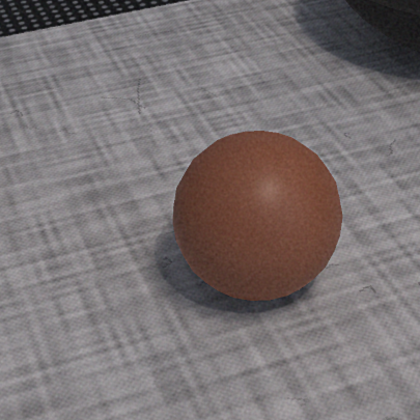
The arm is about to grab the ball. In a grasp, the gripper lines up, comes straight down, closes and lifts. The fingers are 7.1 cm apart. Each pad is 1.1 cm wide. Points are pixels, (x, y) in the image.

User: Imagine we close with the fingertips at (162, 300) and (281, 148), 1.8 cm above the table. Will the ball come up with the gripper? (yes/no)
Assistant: yes
